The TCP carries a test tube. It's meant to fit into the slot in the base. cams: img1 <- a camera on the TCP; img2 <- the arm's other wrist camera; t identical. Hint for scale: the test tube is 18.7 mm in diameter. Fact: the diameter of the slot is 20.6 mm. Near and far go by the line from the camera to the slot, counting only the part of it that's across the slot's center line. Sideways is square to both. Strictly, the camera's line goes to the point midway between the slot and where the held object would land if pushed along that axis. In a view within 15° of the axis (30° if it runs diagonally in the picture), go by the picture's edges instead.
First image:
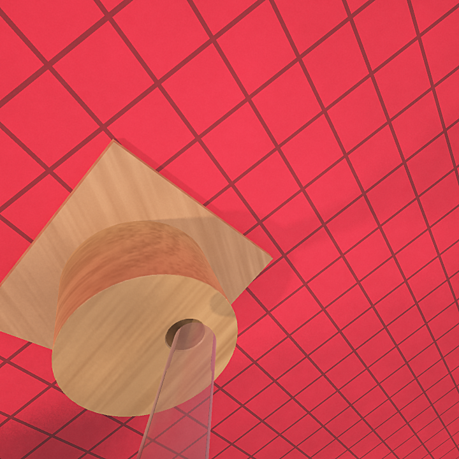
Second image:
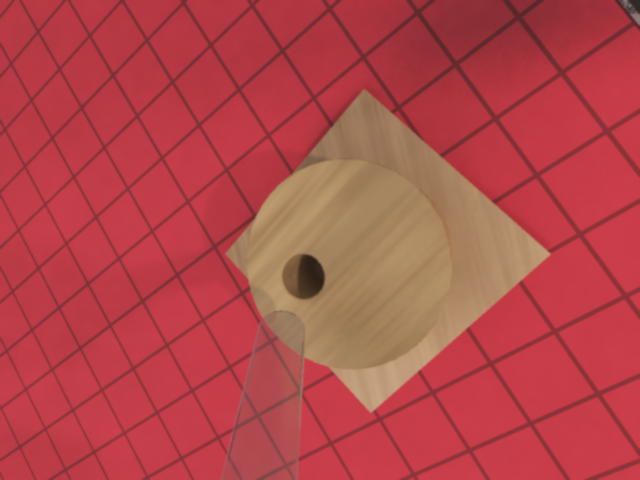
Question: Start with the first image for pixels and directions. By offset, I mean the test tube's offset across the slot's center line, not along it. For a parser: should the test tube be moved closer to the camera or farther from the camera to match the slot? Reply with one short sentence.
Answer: It should be moved farther from the camera.

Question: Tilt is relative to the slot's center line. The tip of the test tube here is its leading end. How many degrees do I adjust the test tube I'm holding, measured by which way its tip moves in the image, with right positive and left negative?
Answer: -14°

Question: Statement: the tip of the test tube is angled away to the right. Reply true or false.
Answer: true

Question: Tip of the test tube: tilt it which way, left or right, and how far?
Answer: 14° to the left

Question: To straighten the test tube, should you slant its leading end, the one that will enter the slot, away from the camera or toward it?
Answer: toward
